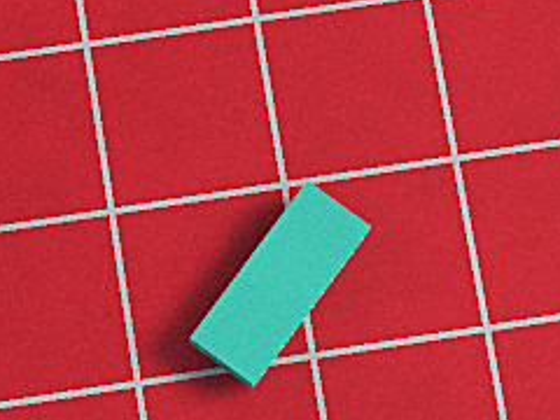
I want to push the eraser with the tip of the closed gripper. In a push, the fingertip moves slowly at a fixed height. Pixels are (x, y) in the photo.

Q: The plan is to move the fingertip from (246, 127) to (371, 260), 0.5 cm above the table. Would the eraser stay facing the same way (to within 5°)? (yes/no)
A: no
